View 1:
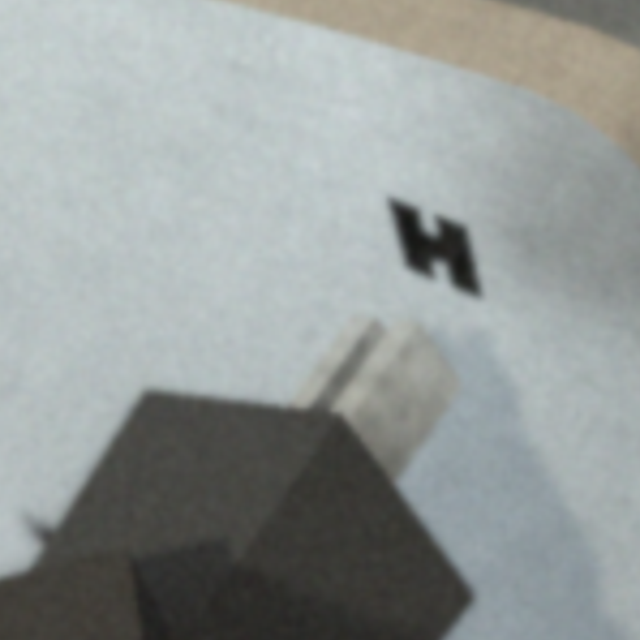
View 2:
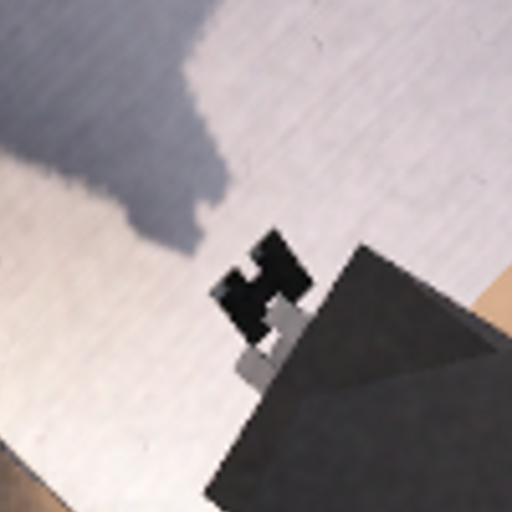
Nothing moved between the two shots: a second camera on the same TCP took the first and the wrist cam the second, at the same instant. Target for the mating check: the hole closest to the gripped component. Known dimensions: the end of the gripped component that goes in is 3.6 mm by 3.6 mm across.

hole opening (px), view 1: (435, 248)
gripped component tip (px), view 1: (409, 348)
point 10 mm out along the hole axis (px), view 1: (281, 402)
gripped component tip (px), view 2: (284, 348)
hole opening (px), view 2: (263, 288)
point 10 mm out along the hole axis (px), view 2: (403, 373)
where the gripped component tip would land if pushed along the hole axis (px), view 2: (223, 309)
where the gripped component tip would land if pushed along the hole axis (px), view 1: (477, 278)
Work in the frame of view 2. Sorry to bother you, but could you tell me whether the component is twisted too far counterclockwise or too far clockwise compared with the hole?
Counterclockwise
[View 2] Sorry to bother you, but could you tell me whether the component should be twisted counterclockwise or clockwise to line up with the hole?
Clockwise
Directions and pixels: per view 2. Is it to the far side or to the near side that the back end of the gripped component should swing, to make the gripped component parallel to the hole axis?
far side
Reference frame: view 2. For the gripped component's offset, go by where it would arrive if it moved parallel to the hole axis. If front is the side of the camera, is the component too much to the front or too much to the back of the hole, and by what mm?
Too much to the front, 1 mm.
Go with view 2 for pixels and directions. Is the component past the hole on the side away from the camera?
No
